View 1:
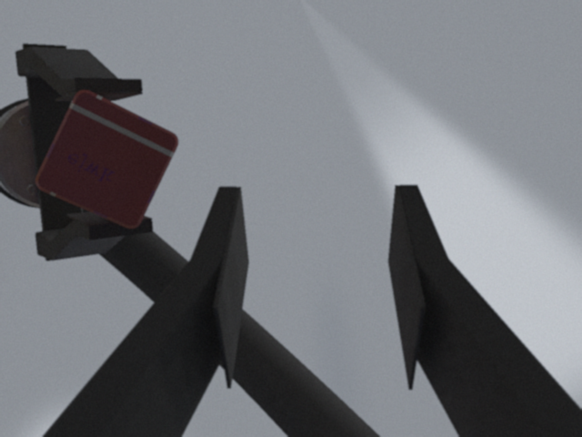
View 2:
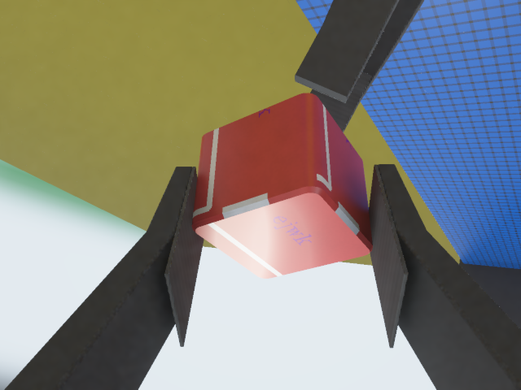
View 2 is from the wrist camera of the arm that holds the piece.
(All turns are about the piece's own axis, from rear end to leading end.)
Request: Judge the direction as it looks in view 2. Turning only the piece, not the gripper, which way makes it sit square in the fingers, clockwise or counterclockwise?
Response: clockwise
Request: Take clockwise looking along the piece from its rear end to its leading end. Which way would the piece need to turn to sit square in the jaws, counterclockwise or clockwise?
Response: clockwise
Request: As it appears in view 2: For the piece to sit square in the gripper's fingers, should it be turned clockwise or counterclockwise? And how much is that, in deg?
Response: clockwise, 29°
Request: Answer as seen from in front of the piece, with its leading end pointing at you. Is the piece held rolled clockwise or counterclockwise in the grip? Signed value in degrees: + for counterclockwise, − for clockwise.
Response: -29
